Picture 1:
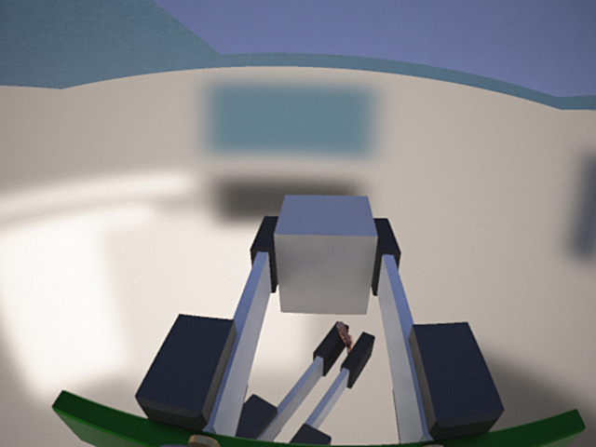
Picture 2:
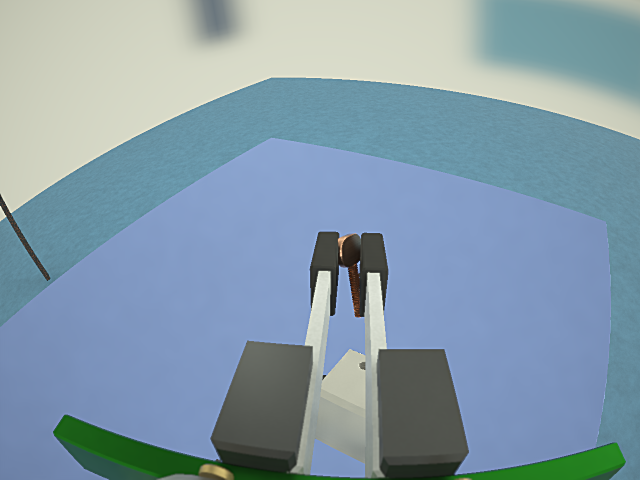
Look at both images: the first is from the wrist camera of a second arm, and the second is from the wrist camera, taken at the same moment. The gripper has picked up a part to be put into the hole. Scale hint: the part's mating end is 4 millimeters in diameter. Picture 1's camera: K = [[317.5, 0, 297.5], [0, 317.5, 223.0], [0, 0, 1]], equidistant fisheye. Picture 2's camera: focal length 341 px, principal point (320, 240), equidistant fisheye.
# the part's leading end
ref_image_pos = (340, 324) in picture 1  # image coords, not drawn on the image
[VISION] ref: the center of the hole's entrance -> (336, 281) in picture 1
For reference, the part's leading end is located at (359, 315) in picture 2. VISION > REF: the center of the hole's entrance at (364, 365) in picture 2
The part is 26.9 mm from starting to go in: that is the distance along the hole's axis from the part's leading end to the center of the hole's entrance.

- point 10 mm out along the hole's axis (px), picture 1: (335, 297)
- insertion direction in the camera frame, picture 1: [-0.03, -0.87, -0.50]
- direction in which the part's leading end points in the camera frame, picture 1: [-0.32, -0.75, -0.57]
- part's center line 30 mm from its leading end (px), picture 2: (347, 237)
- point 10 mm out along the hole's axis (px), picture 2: (366, 348)
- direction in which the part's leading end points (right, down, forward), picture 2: [0.17, 0.97, 0.16]
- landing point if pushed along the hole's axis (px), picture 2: (355, 365)
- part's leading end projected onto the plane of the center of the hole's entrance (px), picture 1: (343, 283)
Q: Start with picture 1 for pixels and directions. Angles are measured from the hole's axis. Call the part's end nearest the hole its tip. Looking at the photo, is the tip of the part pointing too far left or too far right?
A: It's pointing too far left.
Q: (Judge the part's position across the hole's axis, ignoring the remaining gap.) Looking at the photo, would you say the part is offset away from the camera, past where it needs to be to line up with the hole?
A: No
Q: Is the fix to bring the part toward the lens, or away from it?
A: Away from the lens, 1 mm.
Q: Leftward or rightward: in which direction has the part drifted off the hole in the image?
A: Rightward
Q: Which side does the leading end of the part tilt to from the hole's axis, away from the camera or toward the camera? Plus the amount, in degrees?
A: toward, 9.6 degrees
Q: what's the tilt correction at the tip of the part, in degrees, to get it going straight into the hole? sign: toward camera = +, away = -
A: -9.6°
